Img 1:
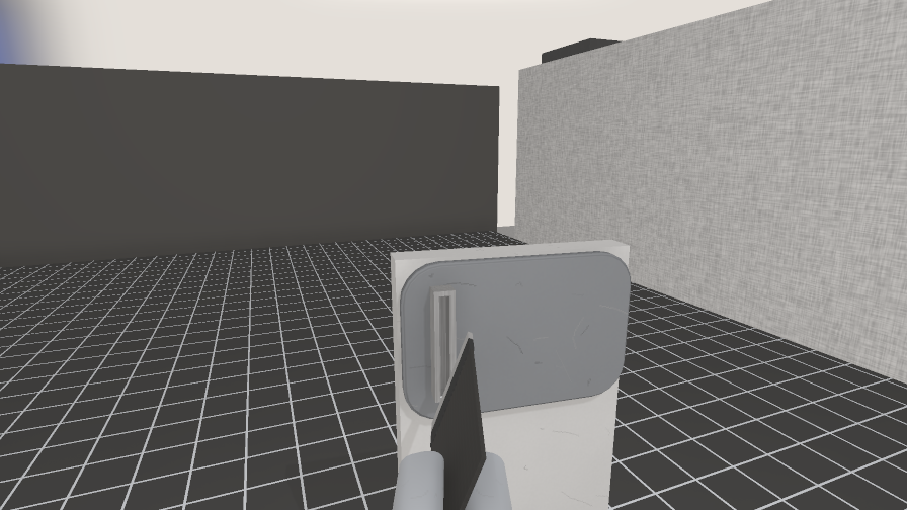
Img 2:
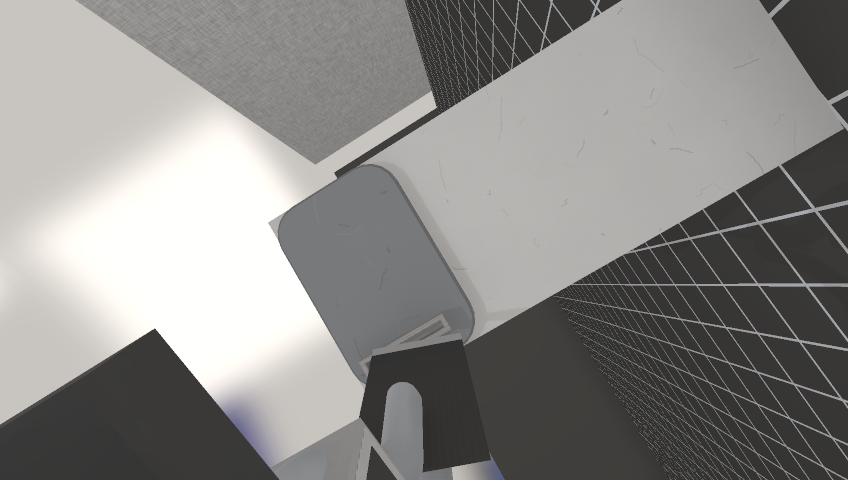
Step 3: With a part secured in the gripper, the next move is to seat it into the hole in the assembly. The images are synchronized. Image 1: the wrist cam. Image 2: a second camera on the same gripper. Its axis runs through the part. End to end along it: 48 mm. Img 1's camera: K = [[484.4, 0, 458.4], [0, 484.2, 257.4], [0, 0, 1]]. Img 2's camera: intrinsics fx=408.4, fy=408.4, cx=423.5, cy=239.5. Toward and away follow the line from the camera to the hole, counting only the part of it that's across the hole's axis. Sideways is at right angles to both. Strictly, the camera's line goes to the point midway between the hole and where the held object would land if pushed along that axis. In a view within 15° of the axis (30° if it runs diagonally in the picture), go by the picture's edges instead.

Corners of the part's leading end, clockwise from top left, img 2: (373,349), (460,332), (461,336), (374,352)
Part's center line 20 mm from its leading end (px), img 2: (417,381)
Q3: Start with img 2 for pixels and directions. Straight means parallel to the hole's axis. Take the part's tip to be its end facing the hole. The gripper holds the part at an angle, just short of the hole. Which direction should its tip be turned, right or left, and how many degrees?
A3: Right, 11.2 degrees
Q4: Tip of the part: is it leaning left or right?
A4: Left.
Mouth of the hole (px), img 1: (445,347)
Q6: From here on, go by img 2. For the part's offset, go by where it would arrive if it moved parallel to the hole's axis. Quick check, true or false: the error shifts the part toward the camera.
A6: True
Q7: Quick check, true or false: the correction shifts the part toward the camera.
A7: False
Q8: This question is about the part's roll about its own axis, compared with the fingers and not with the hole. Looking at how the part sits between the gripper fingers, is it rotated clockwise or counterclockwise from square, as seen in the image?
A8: Clockwise
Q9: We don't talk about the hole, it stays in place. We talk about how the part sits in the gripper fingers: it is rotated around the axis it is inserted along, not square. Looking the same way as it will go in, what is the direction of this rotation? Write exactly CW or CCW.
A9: CW
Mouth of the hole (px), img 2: (404,346)
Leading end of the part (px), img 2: (417,342)
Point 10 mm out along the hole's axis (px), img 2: (399,355)
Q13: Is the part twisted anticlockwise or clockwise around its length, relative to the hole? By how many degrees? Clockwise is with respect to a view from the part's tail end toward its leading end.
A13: Clockwise, 20.3°
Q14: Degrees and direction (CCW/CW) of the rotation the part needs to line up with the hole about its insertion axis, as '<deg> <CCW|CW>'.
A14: 20.3 CCW
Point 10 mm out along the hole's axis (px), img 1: (455,365)
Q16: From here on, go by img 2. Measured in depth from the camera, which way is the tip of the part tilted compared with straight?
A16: Toward the camera
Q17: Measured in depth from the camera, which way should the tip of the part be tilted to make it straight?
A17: Away from the camera
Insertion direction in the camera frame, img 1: [-0.26, -0.22, 0.94]
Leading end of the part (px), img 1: (451,379)
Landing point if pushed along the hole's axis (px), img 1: (445,367)
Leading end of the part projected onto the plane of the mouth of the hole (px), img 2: (419,337)
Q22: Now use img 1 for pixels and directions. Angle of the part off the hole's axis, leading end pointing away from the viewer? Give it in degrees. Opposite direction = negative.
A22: 7.1
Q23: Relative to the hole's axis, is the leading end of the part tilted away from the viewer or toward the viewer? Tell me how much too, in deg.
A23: Away, 7.1°
